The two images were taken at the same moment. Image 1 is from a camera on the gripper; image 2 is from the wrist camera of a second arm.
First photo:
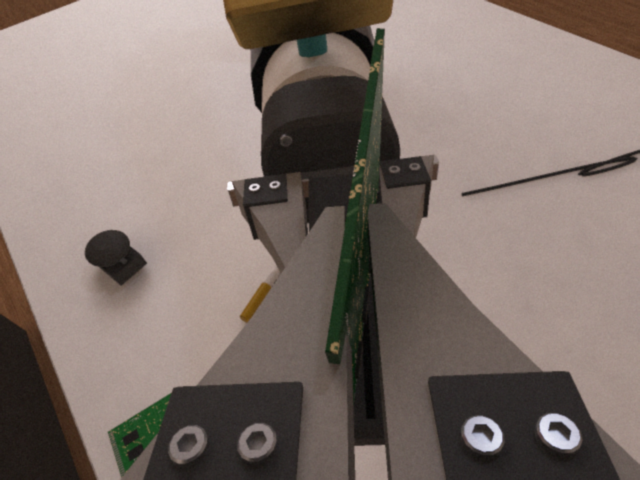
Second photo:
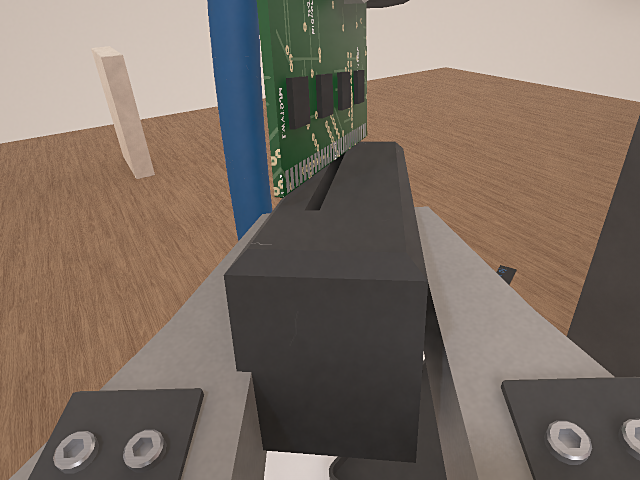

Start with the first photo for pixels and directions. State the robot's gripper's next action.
Twist the grasped PCB 10.1° anticlockwise, as seen from its rear end. Then push it straight in.

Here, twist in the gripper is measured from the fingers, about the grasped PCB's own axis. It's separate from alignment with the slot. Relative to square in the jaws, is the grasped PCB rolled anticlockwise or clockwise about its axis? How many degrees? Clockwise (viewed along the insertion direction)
clockwise, 10.1°

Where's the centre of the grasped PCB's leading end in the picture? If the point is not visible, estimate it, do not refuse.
(363, 302)

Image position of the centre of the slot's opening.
(363, 304)

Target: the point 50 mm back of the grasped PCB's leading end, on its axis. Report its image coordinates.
(361, 207)

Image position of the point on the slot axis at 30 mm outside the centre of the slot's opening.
(361, 259)

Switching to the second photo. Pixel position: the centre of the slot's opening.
(333, 166)

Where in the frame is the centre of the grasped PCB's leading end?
(333, 158)

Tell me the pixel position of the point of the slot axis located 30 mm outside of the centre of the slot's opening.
(330, 14)

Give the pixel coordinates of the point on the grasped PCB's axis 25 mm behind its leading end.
(329, 32)

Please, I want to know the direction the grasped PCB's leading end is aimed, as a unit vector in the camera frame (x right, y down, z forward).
[0.04, 0.92, 0.38]

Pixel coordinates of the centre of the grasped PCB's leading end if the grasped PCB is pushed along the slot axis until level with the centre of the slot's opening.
(333, 166)

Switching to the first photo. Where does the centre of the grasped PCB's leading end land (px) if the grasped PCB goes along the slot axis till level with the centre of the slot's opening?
(363, 304)
